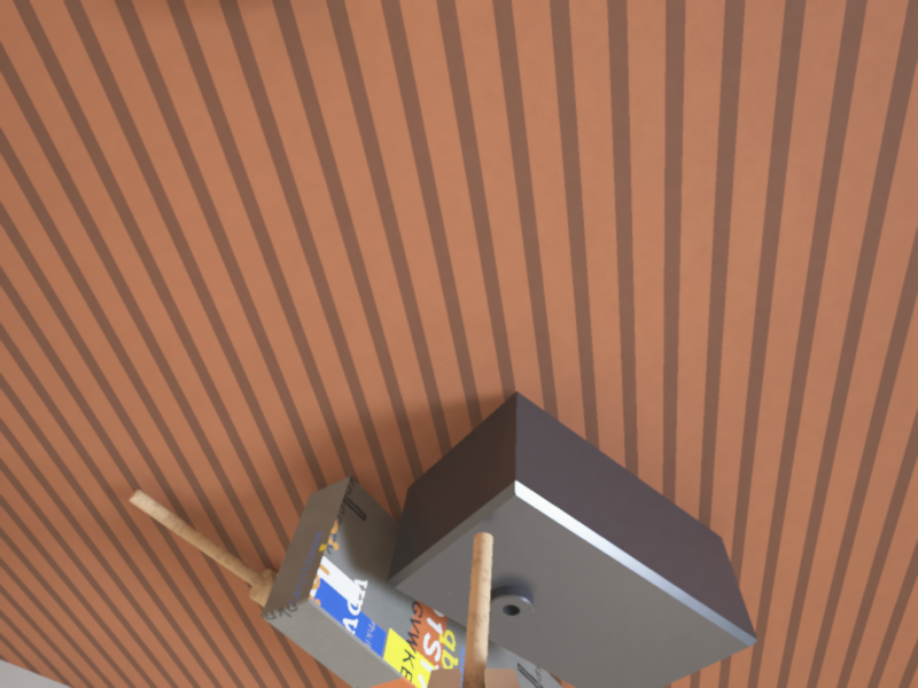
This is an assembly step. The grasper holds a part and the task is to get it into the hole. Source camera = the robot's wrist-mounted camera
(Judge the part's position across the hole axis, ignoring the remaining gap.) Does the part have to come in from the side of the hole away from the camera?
No

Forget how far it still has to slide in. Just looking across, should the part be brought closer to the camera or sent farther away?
farther away

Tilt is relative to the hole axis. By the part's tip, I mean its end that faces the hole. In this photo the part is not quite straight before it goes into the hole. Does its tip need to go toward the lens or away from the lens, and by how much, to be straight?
Away from the lens, 5.9°

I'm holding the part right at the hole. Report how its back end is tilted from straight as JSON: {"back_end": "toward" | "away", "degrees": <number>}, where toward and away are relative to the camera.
{"back_end": "away", "degrees": 5.9}

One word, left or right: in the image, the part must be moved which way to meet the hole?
right
